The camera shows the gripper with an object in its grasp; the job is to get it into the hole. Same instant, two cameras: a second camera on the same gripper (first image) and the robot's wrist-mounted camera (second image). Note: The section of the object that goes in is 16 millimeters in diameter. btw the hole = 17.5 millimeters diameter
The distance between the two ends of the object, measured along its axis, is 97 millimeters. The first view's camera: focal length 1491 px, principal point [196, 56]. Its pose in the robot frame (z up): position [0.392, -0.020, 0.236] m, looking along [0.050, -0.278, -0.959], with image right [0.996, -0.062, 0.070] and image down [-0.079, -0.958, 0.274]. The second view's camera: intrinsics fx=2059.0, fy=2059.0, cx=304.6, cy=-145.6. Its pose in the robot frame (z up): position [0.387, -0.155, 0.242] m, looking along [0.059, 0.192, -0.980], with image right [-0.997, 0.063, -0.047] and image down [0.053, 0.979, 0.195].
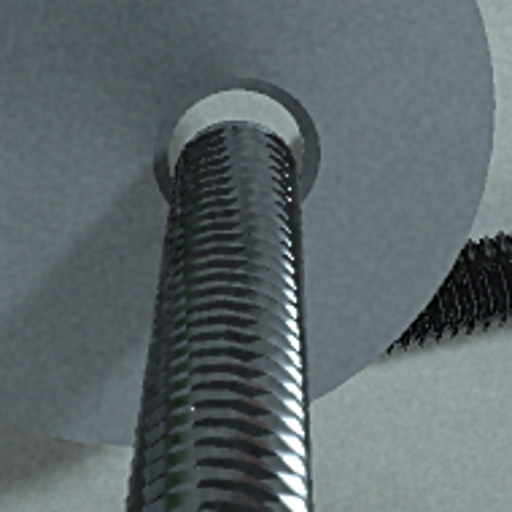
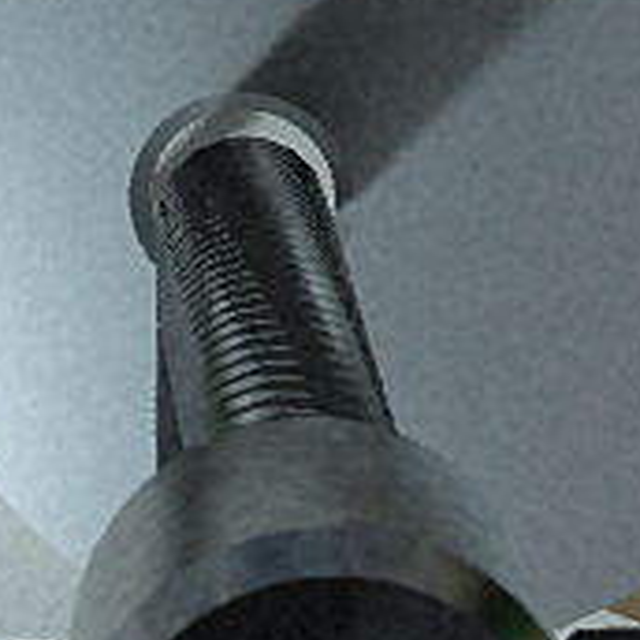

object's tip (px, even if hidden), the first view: [236, 174]
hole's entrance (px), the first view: [236, 157]
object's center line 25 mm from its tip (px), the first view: [231, 274]
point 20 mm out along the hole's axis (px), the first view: [253, 216]
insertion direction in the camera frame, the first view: [-0.07, -0.27, 0.96]
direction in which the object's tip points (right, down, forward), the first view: [0.05, -0.36, 0.93]
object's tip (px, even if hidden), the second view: [242, 216]
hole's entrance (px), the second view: [241, 201]
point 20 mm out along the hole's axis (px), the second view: [223, 285]
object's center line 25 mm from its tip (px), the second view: [255, 302]
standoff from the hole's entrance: 5.2 mm
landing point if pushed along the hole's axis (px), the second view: [247, 196]
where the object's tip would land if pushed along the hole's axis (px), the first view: [232, 160]

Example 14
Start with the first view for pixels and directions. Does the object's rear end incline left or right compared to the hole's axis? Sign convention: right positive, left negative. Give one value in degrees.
-8

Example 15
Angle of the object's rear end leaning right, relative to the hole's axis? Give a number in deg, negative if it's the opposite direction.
-8

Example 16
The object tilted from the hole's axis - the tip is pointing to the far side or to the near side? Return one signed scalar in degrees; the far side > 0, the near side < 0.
-4

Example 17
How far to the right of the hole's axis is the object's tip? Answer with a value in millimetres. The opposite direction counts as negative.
-0.6

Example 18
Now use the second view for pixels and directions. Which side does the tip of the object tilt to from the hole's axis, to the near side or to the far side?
far side

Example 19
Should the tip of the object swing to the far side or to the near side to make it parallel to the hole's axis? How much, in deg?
7 degrees to the near side
